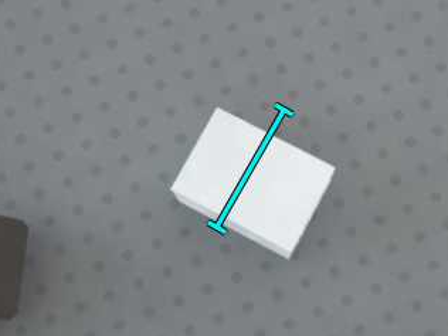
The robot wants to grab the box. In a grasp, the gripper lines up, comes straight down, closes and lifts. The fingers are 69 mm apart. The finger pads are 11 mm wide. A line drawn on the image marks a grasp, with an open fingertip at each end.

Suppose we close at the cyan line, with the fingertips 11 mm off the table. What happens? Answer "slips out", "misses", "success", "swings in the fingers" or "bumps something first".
success
